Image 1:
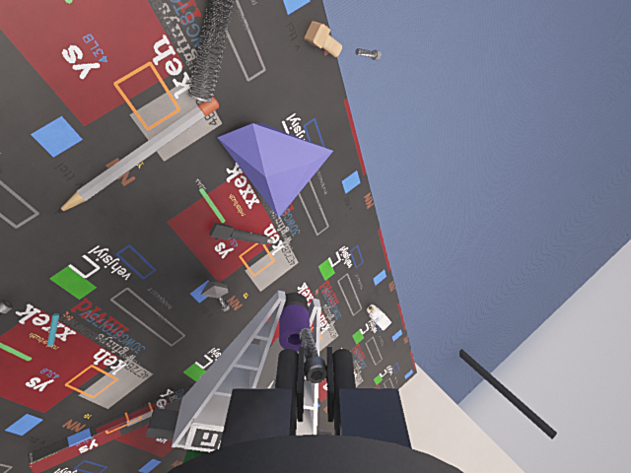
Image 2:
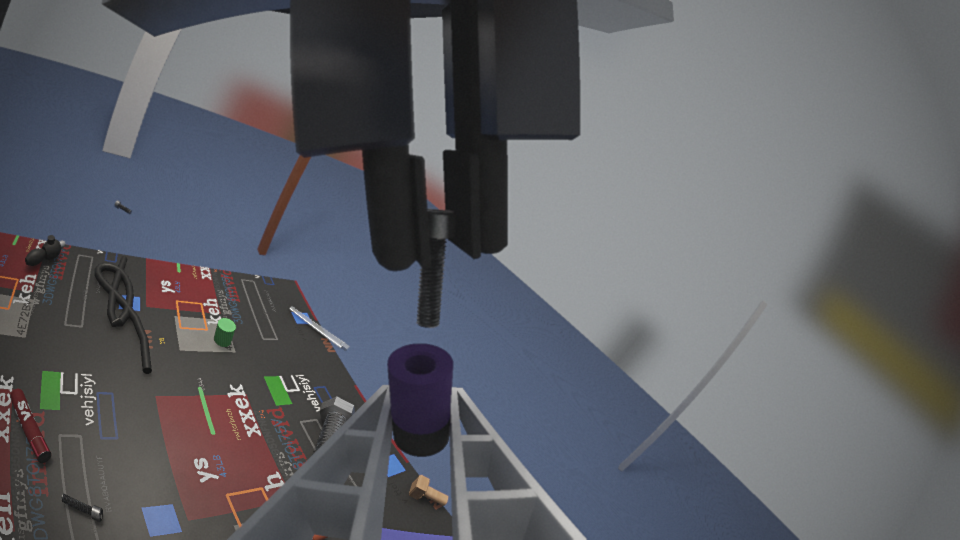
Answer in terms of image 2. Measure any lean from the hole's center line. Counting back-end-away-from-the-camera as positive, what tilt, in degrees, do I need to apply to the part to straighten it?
-10 degrees
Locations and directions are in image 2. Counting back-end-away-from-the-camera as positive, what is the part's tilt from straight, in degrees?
10 degrees
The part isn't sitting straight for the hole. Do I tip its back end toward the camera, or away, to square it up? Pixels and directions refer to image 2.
Toward
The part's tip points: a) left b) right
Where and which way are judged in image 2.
a
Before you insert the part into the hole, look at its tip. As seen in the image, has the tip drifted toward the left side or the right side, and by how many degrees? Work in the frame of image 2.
The left side, 3 degrees
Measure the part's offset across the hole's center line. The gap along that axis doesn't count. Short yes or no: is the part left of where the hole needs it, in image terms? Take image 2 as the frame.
No
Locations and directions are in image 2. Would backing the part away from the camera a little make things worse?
Yes
